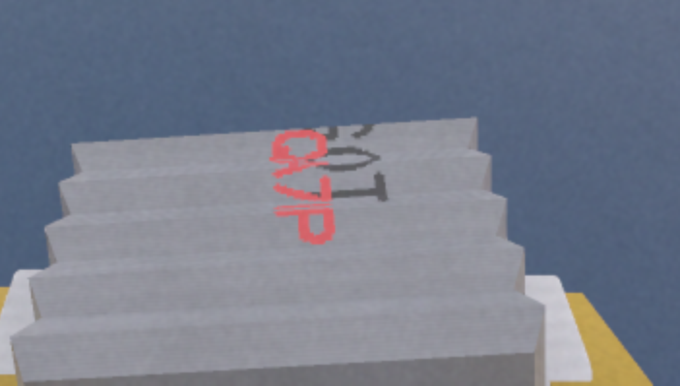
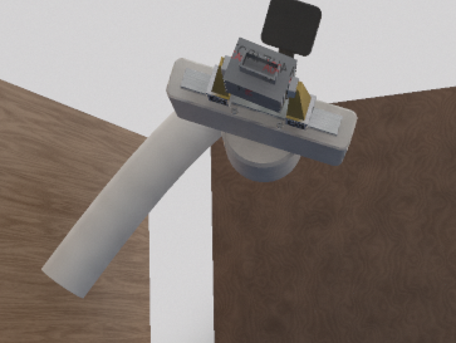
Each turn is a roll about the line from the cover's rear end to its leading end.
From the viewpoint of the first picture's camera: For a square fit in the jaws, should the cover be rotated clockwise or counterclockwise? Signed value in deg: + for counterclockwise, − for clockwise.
-4
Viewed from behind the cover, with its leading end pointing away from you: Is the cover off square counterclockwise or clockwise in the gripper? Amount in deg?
4° counterclockwise
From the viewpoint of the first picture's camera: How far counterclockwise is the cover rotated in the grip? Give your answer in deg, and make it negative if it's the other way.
4
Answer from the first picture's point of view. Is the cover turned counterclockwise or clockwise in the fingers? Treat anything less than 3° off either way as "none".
counterclockwise
